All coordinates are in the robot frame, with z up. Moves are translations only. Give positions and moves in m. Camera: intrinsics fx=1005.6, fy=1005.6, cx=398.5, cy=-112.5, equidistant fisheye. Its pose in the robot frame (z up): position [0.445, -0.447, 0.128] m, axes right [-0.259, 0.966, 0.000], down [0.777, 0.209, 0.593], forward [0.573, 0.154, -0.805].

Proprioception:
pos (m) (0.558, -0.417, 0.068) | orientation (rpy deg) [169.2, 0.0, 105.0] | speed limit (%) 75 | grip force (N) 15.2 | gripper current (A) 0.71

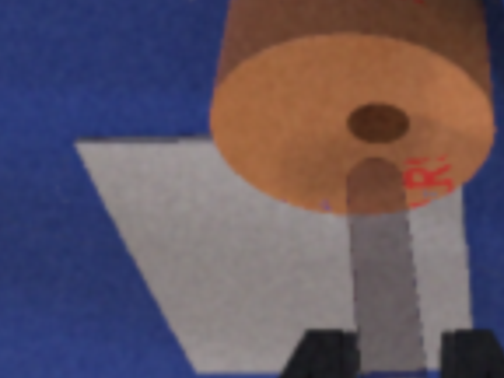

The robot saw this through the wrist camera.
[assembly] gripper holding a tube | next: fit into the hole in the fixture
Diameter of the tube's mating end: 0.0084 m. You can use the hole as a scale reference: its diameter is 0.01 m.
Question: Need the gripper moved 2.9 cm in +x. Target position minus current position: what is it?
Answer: (0.029, 0.000, 0.000)

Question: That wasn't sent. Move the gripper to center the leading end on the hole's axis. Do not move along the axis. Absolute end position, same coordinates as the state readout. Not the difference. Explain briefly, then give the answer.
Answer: Now at (0.558, -0.417, 0.068)
Move by (0.003, 0.001, 0.000)
x: 0.558 + 0.003 = 0.561
y: -0.417 + 0.001 = -0.416
z: 0.068 + 0.000 = 0.068
Answer: (0.561, -0.416, 0.068)
